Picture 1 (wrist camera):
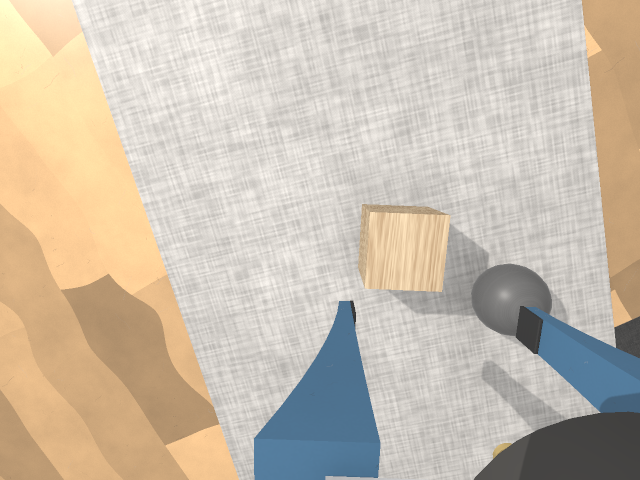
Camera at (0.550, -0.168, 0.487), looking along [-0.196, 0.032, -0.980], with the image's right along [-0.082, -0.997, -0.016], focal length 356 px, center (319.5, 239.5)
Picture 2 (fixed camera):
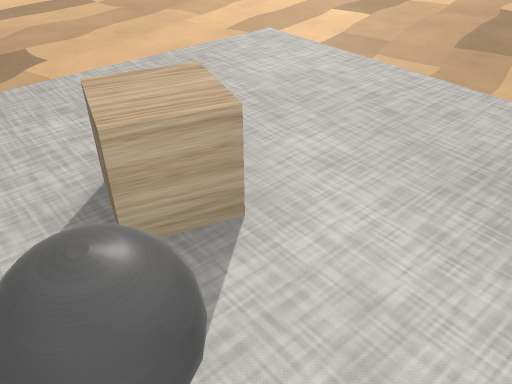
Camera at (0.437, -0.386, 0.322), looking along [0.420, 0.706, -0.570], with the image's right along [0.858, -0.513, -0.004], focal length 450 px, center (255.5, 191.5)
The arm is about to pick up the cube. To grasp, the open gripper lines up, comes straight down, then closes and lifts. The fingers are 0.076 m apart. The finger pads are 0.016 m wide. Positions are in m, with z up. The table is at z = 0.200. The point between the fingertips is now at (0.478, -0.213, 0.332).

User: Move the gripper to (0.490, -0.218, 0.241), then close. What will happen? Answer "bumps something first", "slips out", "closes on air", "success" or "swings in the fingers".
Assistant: success

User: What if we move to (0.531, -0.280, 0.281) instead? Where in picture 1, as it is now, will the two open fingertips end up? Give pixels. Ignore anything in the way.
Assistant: (457, 184) and (591, 188)

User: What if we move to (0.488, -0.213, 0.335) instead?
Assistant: (351, 297) and (521, 303)

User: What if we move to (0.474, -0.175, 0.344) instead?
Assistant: (268, 341) and (443, 347)

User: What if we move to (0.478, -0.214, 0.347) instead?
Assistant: (357, 332) and (538, 338)
